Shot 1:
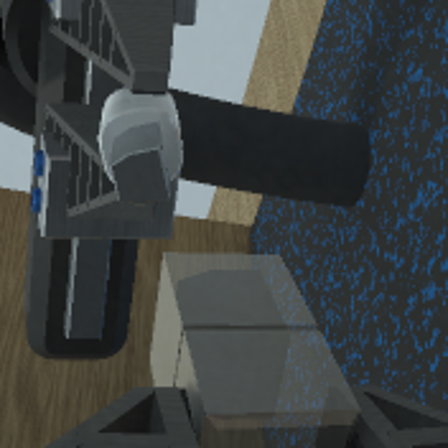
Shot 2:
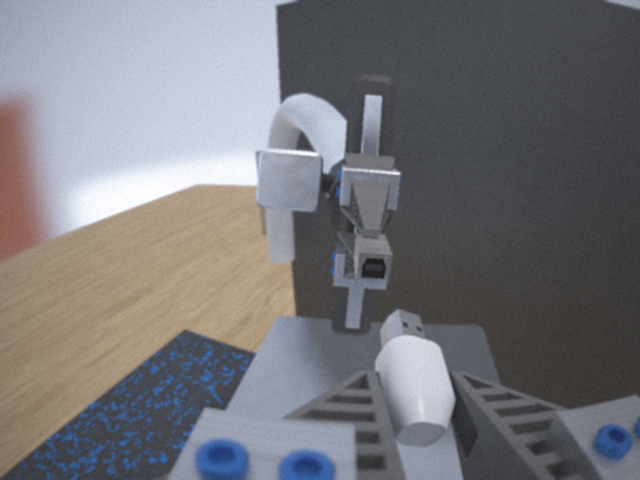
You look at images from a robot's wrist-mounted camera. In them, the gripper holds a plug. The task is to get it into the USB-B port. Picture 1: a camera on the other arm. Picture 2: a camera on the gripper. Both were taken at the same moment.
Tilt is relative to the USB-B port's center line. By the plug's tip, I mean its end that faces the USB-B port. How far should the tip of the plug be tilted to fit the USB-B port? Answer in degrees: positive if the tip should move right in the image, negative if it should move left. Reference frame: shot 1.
+6°
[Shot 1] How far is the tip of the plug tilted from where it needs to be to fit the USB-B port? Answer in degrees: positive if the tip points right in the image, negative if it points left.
-6°
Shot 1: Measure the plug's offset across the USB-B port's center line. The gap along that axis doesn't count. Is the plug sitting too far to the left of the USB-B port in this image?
Yes
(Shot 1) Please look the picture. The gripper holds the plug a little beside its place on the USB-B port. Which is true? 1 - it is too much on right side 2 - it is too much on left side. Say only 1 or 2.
2
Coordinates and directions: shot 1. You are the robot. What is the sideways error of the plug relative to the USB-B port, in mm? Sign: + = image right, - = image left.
-4 mm
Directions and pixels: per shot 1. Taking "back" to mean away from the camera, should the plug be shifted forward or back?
forward
